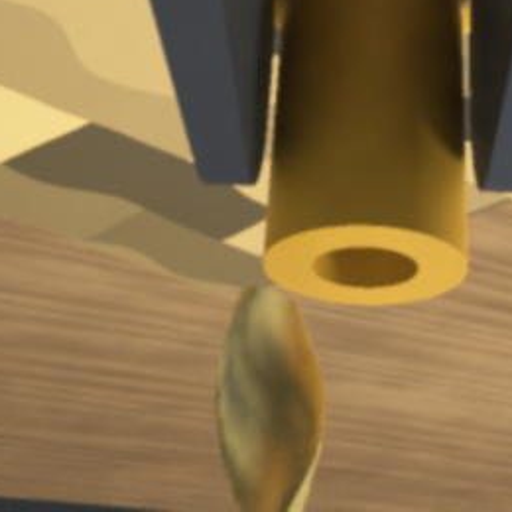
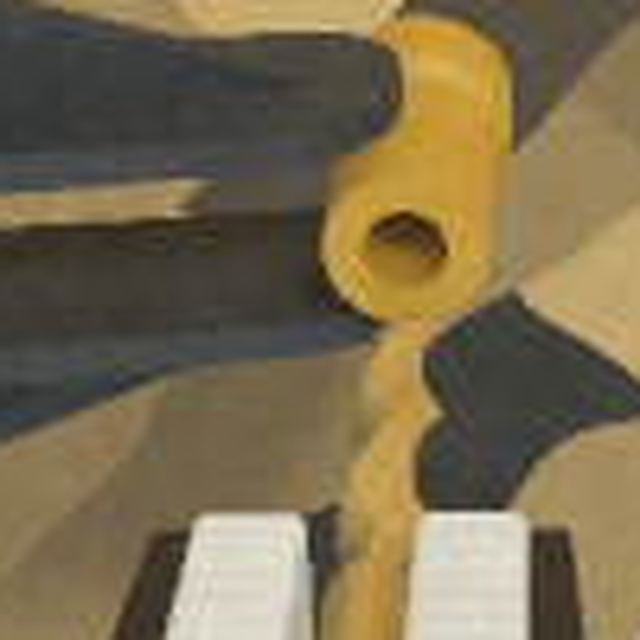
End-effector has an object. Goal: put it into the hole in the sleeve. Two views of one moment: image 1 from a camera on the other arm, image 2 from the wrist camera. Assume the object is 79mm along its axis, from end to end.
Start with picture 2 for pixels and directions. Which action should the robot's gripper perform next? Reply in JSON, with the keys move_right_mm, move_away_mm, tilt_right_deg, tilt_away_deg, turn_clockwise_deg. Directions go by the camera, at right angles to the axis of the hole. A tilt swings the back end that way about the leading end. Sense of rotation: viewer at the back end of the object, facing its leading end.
{"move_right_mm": -0.9, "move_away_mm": -6.3, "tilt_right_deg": 0, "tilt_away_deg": 4, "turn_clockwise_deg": 0}
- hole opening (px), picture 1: (365, 268)
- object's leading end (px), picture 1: (270, 303)
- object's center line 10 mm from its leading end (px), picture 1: (271, 455)
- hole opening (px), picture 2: (405, 250)
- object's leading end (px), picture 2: (406, 331)
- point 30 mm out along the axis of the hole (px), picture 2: (382, 436)
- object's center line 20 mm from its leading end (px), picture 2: (393, 440)
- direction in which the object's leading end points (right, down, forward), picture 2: [-0.01, -0.45, 0.89]
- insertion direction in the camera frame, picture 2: [0.00, -0.52, 0.86]
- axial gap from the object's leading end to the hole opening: 2.9 mm
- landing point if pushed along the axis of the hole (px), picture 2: (408, 314)
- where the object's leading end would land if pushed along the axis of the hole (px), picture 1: (273, 262)
